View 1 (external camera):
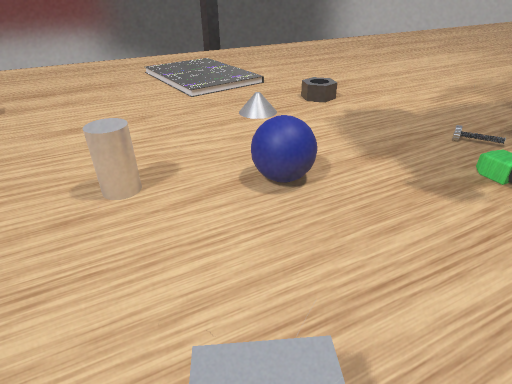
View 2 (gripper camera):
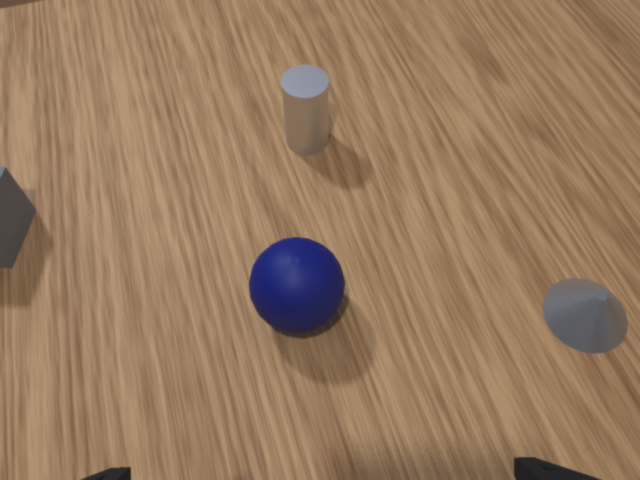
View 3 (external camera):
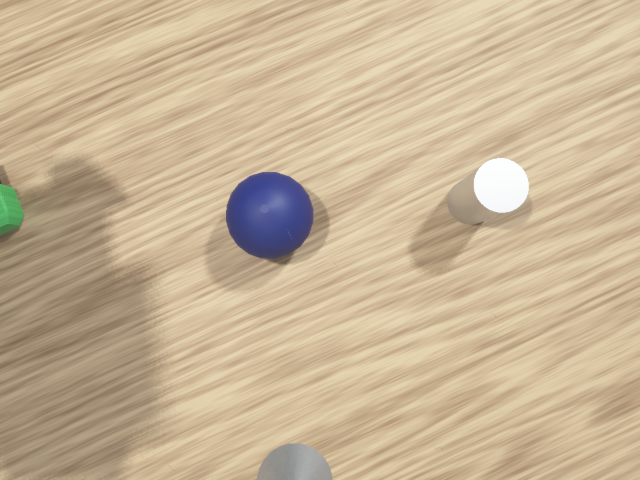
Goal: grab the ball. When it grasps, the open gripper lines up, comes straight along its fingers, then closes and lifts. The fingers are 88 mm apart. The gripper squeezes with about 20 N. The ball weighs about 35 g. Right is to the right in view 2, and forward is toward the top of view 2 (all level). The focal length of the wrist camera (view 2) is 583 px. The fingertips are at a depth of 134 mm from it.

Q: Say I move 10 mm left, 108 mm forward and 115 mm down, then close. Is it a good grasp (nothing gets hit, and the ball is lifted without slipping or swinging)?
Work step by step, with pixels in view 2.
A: Open fingertips: (214, 288) and (391, 284)
Their height above the table: 29 mm
Way in: clear.
The fingers overlap it by 18 mm from their tips.
Width at the pads: 46 mm
Once gripped, the pads press on it about 15° from head-on.
Weight: about 35 g
Center of mass: (297, 285)
The pads can hold that.
Answer: Yes.
